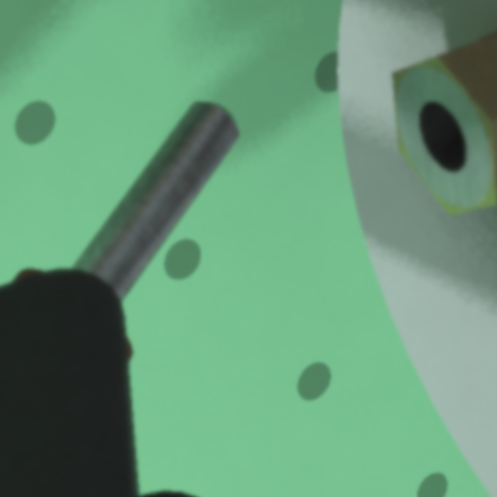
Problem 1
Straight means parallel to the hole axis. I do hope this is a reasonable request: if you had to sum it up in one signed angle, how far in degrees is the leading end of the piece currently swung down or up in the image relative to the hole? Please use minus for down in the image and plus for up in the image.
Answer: +29°
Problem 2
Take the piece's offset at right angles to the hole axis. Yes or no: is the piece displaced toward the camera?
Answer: No
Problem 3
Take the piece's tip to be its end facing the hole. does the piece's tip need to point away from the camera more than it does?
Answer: no
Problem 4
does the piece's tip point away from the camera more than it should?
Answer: yes
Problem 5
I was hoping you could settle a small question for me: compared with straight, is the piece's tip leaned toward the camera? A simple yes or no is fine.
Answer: No
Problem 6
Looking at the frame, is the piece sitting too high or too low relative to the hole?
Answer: Too high
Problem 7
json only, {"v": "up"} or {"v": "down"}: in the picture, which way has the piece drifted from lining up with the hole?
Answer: {"v": "up"}
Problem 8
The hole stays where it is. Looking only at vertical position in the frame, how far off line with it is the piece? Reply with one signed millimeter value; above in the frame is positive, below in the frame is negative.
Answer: +6.4 mm
